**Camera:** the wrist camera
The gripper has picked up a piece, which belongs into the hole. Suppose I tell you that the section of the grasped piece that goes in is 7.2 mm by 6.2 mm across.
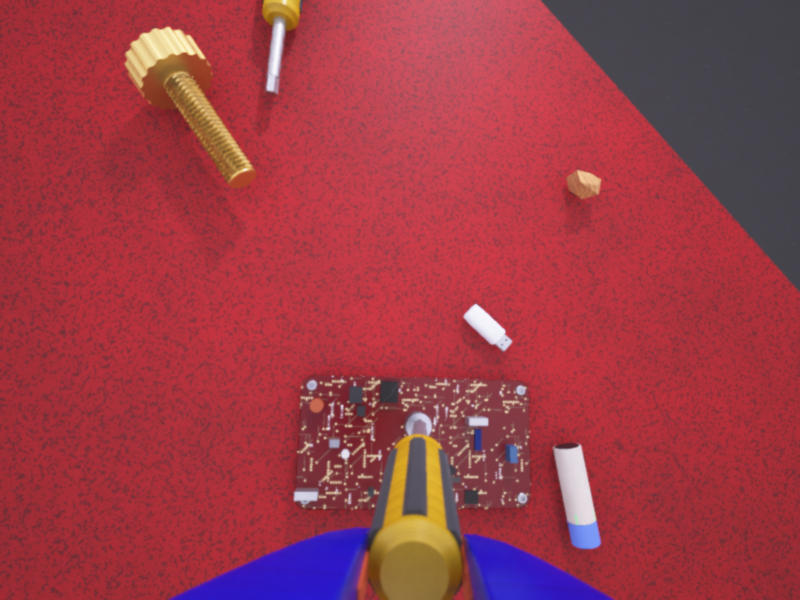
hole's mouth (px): (418, 426)
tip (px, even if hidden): (419, 426)
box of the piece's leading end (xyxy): [413, 420, 425, 432]
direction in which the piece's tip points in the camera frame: [0.05, 0.03, 1.00]
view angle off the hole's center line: 12 degrees
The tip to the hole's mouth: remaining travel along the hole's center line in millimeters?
Unclear from nearly end-on: roughly 0 to 21 mm. A side view would settle it.
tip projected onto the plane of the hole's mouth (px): (415, 423)
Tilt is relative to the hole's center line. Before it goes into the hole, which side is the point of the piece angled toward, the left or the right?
It's angled toward the right.
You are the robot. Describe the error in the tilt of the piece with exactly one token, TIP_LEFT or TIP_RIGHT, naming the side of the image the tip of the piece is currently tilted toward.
TIP_RIGHT
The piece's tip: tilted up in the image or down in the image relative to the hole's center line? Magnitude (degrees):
up, 7 degrees
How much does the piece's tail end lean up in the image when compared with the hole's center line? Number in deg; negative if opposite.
-7
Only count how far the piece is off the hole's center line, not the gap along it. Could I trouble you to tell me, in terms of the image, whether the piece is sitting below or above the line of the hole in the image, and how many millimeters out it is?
Above, 2 mm
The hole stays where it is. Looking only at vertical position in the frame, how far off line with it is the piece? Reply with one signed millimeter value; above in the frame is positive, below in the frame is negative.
+2 mm
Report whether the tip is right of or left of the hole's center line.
left
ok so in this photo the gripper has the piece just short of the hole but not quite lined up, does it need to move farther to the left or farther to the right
farther to the right
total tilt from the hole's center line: 12 degrees
